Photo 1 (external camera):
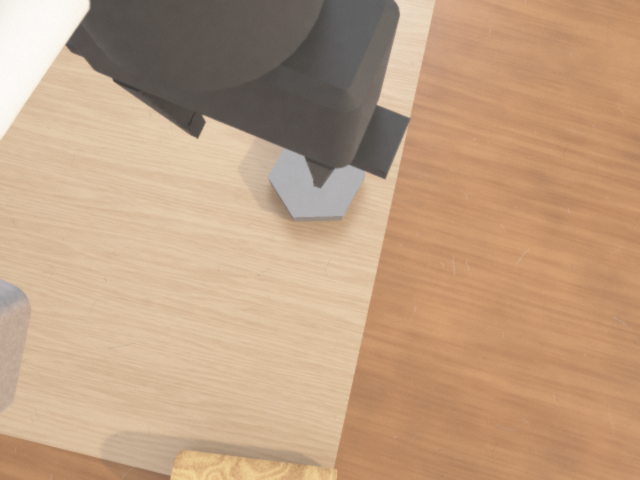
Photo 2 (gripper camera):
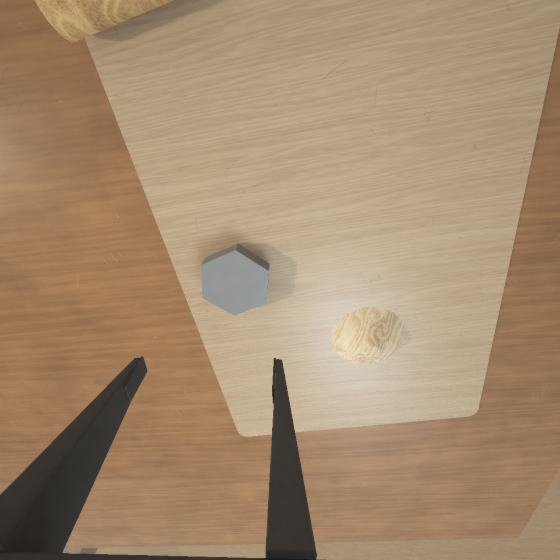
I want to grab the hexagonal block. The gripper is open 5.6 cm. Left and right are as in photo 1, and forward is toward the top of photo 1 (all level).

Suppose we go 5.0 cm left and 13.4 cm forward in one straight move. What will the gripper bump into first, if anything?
Nothing
